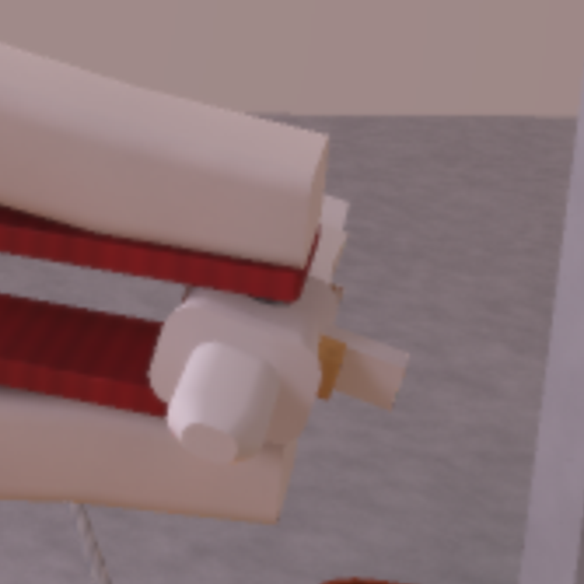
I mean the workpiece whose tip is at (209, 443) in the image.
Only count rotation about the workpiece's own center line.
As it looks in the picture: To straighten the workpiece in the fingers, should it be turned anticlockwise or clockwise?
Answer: Anticlockwise
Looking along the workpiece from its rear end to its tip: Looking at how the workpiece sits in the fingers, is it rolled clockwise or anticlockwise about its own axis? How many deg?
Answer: Anticlockwise, 12°
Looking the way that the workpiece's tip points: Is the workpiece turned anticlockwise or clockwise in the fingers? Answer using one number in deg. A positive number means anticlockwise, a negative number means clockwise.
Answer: 12
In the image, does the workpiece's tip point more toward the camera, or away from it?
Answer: Toward
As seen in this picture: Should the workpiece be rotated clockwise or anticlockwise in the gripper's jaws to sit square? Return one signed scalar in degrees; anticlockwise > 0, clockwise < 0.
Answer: 12
